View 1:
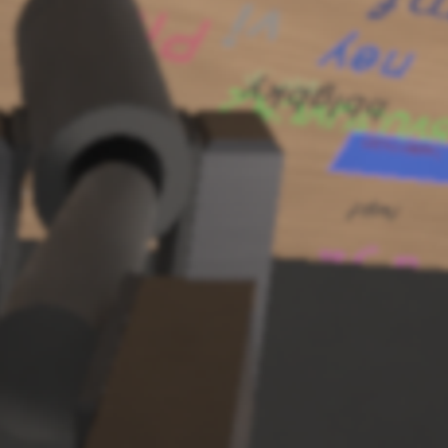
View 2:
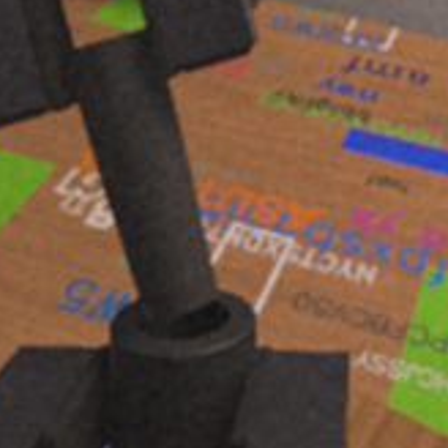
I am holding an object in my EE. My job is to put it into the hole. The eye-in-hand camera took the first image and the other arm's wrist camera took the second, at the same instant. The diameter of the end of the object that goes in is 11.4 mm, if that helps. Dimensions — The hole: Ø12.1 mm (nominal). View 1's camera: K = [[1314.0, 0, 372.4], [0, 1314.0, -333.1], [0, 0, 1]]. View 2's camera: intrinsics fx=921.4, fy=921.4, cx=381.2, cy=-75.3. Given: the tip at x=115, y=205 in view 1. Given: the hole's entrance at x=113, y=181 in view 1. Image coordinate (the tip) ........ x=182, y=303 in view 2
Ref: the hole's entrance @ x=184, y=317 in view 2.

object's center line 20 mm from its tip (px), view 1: x=79, y=286
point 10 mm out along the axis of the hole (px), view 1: x=124, y=226
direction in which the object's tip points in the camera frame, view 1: [-0.02, 0.00, 1.00]
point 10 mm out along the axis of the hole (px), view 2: x=185, y=243
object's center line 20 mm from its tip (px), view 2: x=141, y=155
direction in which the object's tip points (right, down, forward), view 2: [0.28, 0.96, -0.03]
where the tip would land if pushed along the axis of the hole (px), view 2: x=182, y=322
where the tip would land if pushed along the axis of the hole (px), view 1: x=112, y=194
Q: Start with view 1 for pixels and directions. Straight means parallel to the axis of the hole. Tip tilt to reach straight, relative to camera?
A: 10° toward the camera.
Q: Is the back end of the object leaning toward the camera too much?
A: Yes
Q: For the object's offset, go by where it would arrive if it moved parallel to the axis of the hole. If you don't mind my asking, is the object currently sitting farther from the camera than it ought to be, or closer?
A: farther
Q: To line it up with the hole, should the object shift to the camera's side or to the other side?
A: the camera's side
